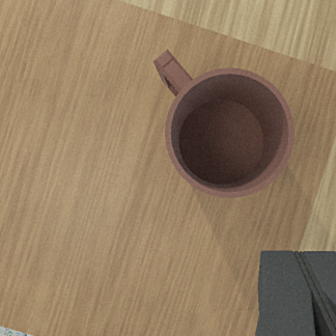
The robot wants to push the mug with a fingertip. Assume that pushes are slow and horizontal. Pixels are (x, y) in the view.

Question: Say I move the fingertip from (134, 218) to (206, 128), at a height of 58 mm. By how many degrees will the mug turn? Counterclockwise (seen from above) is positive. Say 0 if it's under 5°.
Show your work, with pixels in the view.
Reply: In the view, it goes mostly up.
The center of mass is at (218, 132).
The push's line passes left of the center of mass.
Pushing up, left of the center of mass, turns it clockwise.
Answer: -6
